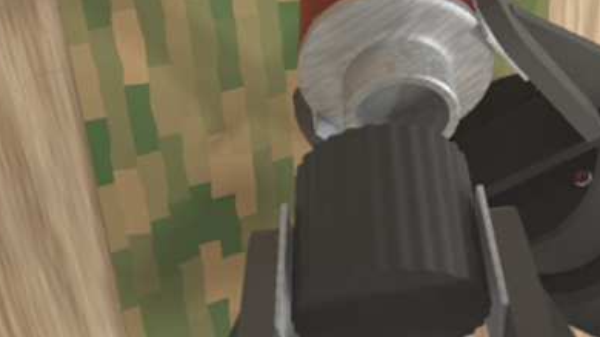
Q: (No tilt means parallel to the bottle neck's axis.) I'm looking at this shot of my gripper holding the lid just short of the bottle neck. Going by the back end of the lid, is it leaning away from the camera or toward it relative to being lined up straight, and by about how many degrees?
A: Away from the camera, 5°
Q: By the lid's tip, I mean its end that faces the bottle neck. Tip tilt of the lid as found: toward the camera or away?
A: As found, the tip is tilted 5° toward the camera.
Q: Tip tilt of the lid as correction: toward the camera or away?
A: As correction, the tip should be tilted 5° away from the camera.
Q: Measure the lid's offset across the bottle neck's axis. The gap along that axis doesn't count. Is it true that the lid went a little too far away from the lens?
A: No
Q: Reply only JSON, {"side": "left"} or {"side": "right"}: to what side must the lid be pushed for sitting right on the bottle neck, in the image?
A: {"side": "right"}
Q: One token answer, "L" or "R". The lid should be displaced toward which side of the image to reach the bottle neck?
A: R
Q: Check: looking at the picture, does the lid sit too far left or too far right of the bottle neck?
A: Too far left
